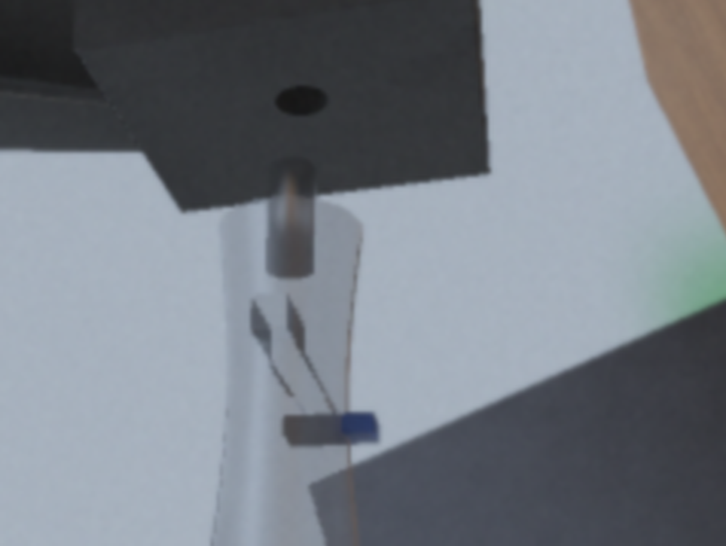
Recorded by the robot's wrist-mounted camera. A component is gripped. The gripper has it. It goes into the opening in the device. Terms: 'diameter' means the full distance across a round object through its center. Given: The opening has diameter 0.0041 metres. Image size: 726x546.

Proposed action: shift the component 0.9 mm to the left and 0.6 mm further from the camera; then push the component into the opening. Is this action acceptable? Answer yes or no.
No. That move goes the wrong way. Tilt the component's back end 2.1° to the right, pivoting on its tip. Move the component 0.9 mm to the right and 0.6 mm further from the camera. Then push it straight in.
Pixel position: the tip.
[291, 168]
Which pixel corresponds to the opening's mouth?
[301, 101]
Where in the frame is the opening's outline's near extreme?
[301, 85]
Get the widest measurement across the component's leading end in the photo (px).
48 px
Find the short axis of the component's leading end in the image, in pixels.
24 px
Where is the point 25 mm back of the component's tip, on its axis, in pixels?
[285, 490]
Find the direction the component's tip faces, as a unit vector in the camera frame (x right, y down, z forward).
[0.02, -0.98, 0.19]
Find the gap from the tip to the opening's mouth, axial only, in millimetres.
5.9 mm
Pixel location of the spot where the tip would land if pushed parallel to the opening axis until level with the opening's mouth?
[290, 96]
